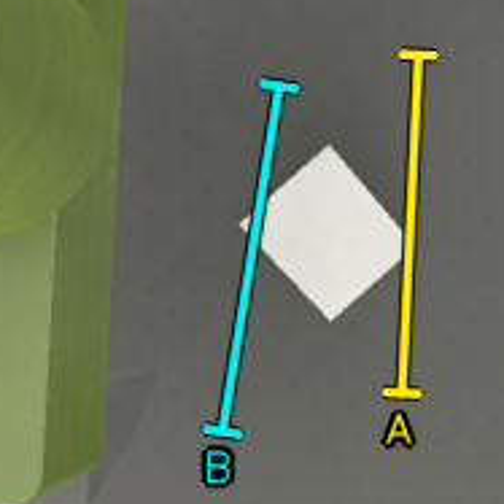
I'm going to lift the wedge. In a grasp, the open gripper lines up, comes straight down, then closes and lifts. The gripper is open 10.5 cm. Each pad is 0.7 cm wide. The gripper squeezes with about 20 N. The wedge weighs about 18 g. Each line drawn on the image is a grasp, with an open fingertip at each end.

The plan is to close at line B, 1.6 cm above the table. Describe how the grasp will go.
A finger catches its edge, and pushes it aside.
